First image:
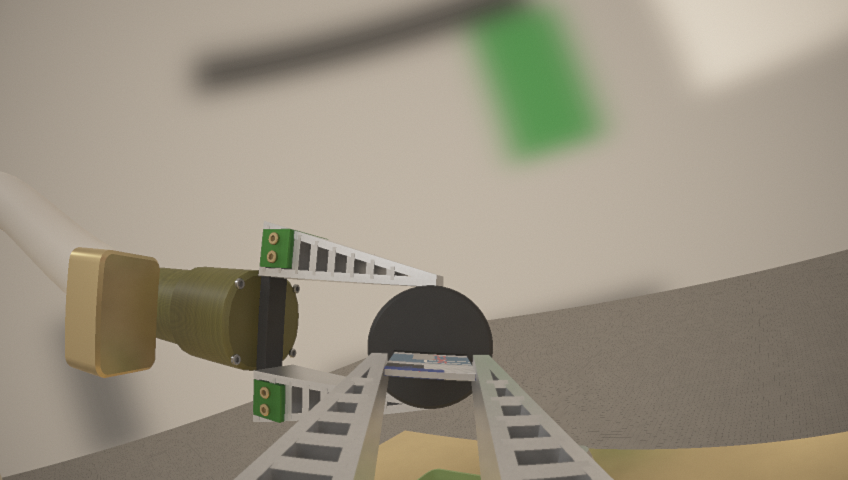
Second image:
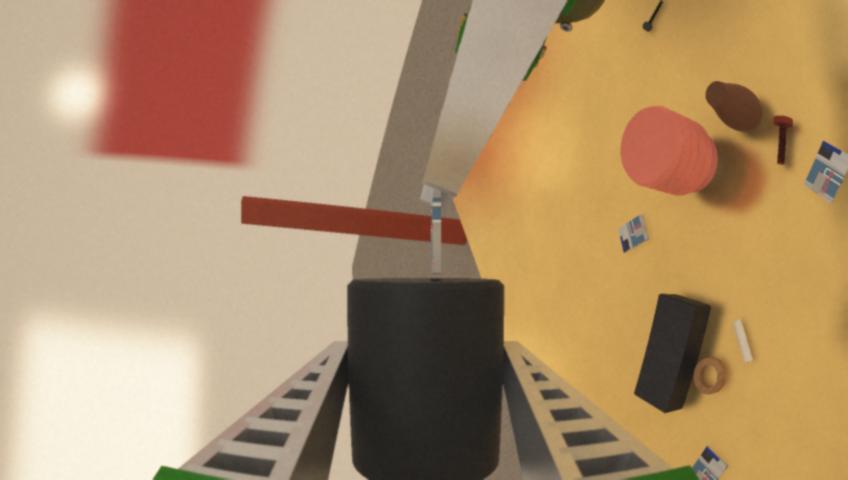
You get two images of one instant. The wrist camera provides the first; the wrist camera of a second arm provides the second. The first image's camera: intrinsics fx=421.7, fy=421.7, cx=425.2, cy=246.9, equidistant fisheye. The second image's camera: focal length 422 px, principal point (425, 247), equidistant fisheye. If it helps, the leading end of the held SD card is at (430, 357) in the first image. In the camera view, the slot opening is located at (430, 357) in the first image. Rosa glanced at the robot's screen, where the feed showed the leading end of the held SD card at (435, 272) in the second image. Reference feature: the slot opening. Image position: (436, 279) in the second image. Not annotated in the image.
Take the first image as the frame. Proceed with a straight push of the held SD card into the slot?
Yes. It's lined up and straight, so slide it straight in.
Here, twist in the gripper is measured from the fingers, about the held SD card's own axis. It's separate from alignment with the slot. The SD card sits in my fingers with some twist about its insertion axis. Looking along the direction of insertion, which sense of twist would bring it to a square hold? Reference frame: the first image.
Counterclockwise
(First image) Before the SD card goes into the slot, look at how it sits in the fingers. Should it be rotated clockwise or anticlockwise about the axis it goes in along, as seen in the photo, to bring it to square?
It should be rotated anticlockwise.
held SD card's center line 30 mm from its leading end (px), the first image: (429, 373)
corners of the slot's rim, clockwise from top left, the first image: (394, 351), (466, 355), (466, 362), (394, 358)
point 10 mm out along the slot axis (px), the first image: (430, 361)
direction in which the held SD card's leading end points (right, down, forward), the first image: [0.02, 0.12, 0.99]
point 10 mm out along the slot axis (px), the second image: (436, 243)
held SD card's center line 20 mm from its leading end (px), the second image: (435, 201)
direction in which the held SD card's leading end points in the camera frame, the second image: [0.00, 1.00, -0.04]
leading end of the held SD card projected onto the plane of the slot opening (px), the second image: (435, 279)
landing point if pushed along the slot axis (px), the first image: (430, 356)
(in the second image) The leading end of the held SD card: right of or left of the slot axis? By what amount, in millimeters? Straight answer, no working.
left, 0.2 mm
